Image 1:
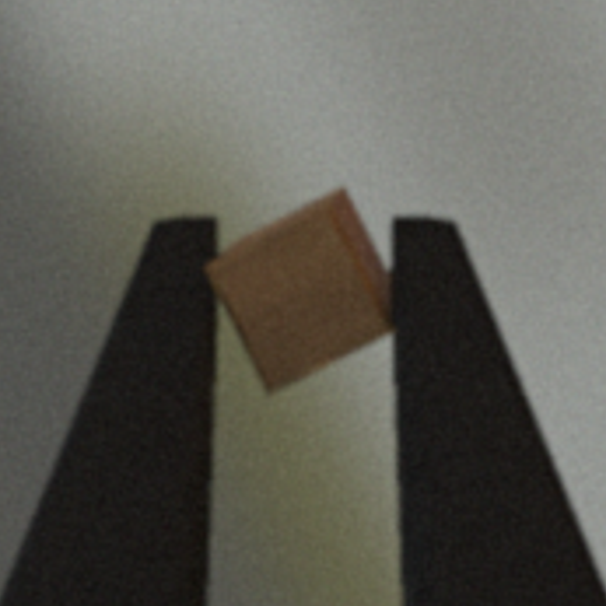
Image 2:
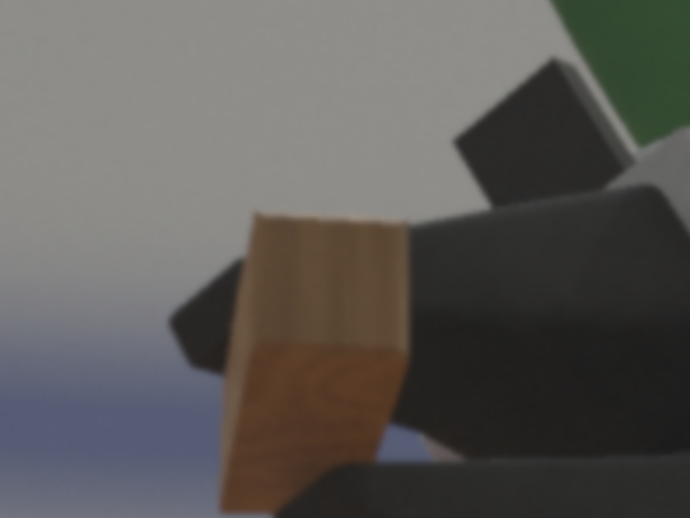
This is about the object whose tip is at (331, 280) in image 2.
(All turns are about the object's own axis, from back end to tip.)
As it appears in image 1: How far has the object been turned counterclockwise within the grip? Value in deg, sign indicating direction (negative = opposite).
27
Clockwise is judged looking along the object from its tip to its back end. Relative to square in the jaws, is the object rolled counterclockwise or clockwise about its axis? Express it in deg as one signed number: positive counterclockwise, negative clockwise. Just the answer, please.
-27
